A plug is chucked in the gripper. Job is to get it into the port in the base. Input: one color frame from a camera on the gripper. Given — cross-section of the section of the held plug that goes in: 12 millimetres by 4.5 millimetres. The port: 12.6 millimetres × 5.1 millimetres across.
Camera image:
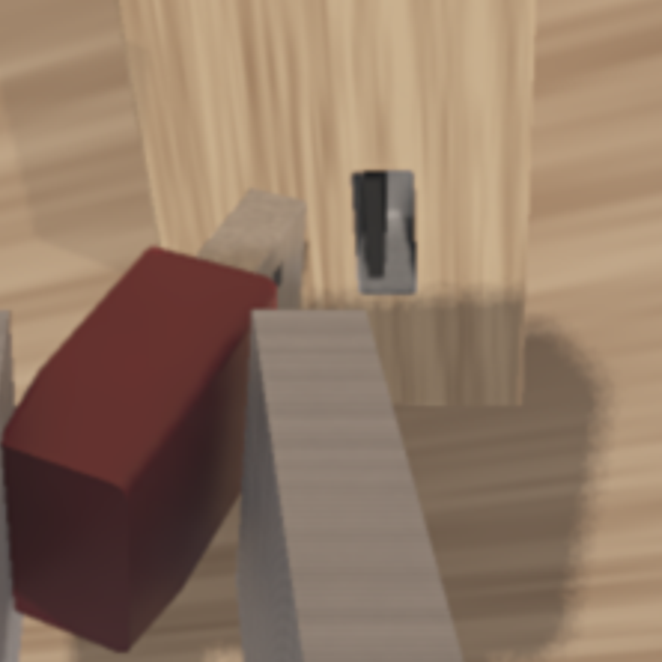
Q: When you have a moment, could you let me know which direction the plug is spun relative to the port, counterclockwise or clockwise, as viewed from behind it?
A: Clockwise

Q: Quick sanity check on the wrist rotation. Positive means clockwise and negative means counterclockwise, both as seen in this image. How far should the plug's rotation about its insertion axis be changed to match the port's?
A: -8°

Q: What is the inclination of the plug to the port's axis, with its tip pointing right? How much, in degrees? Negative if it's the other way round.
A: 16

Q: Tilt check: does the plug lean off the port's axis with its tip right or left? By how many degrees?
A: 16 degrees right

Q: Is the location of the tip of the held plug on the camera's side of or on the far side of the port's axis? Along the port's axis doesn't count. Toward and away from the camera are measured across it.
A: Camera's side

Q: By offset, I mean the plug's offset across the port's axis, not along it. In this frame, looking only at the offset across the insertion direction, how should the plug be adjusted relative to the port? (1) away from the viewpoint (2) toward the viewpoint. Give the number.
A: 1

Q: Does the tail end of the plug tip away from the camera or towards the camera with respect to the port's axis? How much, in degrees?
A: 2 degrees towards
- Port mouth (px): x=385, y=234
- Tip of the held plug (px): x=274, y=261
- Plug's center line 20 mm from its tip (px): x=159, y=419
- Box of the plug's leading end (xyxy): [243, 185, 308, 332]
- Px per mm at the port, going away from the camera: 9.9
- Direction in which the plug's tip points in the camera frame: [0.45, -0.52, 0.73]
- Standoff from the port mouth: 11.1 mm
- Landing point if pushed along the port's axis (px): x=287, y=182
